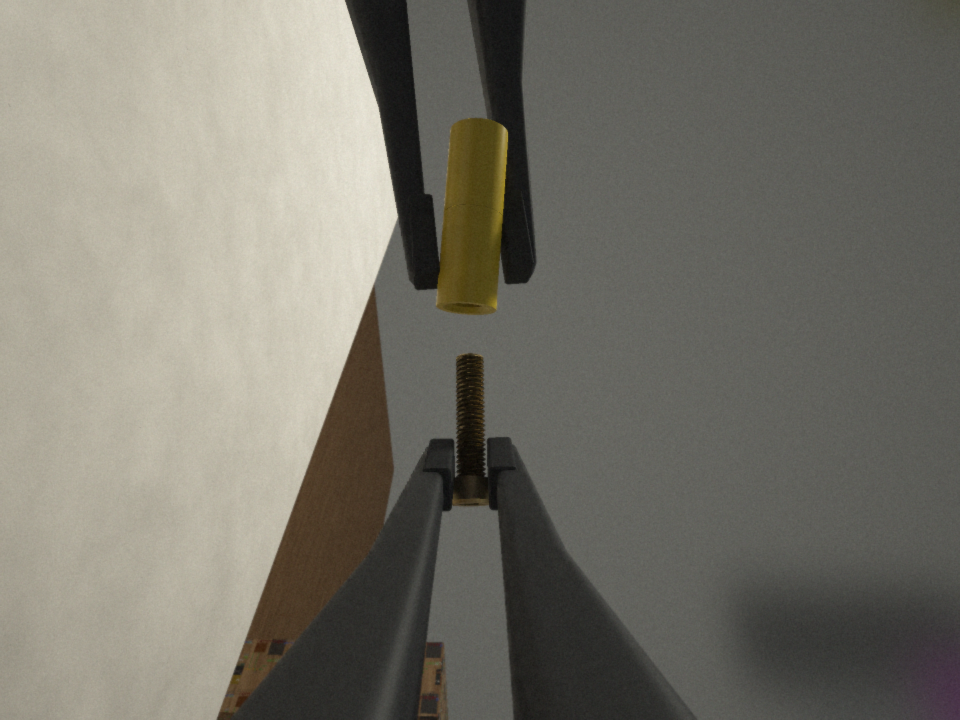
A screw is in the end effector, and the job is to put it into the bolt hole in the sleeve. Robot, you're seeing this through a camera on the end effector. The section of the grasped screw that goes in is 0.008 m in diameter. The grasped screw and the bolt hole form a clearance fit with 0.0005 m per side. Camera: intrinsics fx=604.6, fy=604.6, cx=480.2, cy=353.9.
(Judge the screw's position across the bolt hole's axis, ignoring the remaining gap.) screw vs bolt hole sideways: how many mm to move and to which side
1.9 mm, left

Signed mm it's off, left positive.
-1.9 mm

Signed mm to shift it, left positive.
1.9 mm

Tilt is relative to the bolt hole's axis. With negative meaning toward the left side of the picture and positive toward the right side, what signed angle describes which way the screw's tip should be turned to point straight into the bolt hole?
+4°

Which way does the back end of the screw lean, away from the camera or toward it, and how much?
Toward the camera, 12 degrees.

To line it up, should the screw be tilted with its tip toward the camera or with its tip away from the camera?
Tilt it 12° with its tip toward the camera.

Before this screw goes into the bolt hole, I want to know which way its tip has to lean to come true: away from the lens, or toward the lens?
Toward the lens

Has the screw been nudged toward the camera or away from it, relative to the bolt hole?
Away from it

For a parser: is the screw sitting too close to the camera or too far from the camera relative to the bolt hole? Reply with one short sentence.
It is too far from the camera.

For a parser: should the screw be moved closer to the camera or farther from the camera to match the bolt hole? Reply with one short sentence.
It should be moved closer to the camera.
